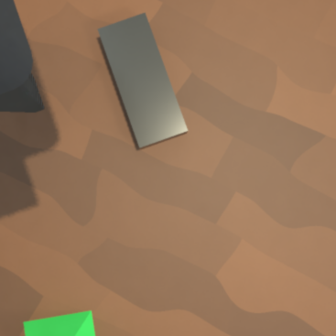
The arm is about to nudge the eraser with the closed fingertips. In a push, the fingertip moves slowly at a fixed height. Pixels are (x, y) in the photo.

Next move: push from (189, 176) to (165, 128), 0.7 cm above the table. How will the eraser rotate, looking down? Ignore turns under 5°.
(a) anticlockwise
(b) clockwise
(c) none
c
